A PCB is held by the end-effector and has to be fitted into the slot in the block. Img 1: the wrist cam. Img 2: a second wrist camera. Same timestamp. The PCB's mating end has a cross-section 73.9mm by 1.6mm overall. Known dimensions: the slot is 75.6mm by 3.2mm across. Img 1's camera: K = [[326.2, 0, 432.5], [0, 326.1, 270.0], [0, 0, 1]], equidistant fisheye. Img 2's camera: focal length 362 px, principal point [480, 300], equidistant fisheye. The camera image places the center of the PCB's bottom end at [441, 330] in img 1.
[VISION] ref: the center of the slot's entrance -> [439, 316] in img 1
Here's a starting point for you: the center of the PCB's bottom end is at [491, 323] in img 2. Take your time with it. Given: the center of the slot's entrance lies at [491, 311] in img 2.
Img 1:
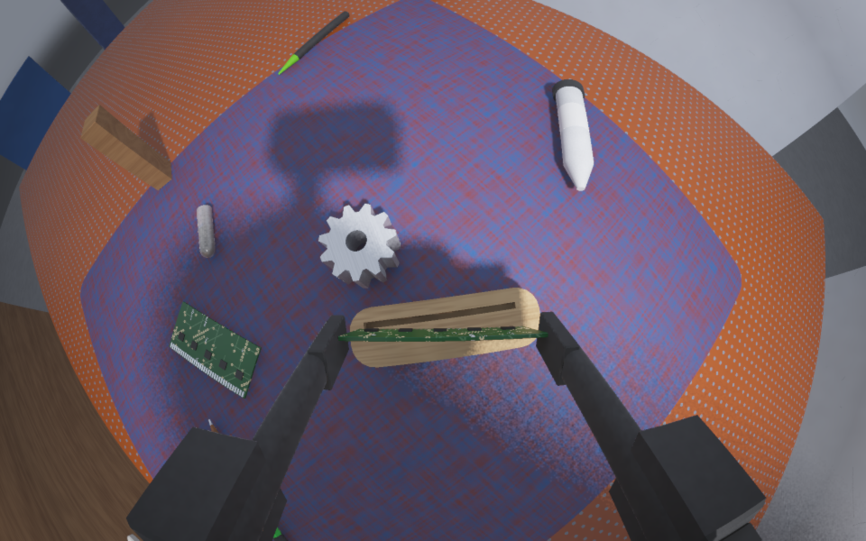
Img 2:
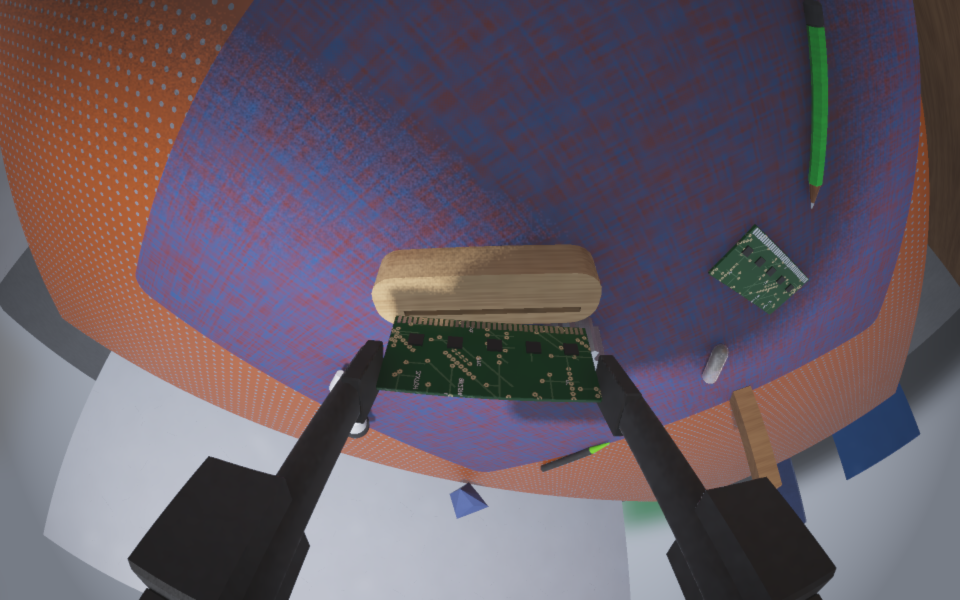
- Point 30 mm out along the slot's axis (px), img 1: [439, 310]
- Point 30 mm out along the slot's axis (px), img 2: [492, 373]
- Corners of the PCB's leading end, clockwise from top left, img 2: [399, 315], [581, 327], [580, 330], [400, 318]
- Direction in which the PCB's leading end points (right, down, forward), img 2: [0.03, -0.64, 0.77]
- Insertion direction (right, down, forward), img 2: [0.02, -0.73, 0.68]
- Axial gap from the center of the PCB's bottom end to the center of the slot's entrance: 12.4 mm
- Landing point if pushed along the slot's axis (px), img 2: [491, 299]
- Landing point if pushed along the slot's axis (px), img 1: [441, 331]
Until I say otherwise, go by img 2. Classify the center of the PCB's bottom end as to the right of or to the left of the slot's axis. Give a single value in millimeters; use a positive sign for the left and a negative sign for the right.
+0.1
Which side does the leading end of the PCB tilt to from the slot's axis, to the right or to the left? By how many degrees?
0 degrees
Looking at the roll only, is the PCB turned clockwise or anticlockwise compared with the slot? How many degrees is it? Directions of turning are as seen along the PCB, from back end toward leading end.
7 degrees clockwise
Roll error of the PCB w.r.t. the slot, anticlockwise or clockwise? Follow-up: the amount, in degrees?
7 degrees clockwise
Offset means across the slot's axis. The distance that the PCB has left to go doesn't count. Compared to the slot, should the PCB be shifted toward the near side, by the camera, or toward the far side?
Toward the far side, 7.3 mm.
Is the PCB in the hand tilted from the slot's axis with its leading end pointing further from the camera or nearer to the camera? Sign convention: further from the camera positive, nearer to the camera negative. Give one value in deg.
+8
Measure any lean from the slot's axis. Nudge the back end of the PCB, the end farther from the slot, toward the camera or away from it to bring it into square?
Away from it
